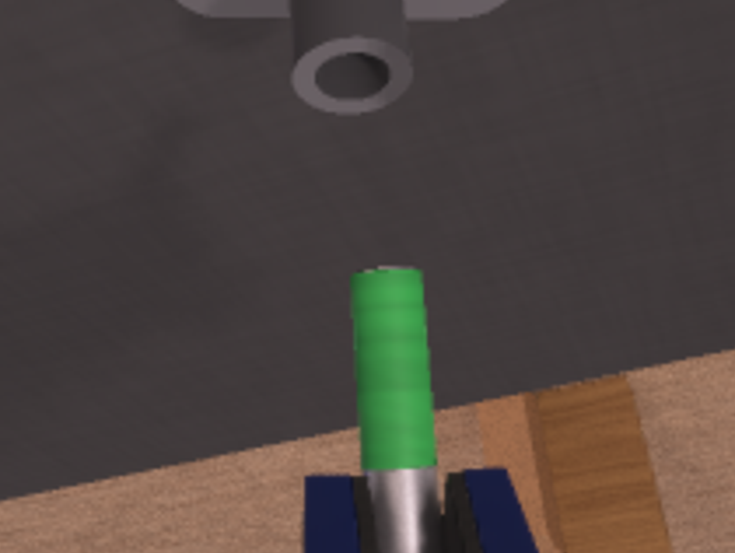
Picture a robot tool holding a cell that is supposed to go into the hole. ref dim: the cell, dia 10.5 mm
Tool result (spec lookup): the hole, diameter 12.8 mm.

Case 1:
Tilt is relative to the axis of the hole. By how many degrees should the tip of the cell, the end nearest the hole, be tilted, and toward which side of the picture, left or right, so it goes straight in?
2° to the left

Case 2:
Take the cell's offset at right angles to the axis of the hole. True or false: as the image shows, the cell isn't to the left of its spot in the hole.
True

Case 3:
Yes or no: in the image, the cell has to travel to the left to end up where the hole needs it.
Yes

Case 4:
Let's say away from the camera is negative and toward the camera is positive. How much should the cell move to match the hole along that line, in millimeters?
+2.8 mm

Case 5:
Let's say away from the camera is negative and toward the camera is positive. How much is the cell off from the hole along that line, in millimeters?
-2.8 mm

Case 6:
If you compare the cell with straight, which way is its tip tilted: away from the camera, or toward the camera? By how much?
Toward the camera, 22 degrees
